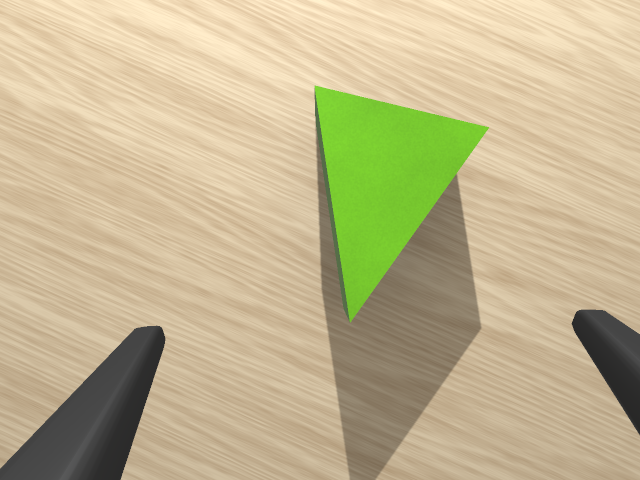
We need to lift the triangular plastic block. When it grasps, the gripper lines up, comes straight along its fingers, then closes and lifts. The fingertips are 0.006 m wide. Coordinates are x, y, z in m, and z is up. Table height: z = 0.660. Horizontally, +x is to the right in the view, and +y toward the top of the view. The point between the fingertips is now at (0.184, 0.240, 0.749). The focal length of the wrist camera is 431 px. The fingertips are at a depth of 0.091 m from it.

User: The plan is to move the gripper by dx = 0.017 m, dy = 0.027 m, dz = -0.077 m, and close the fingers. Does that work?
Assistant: Yes
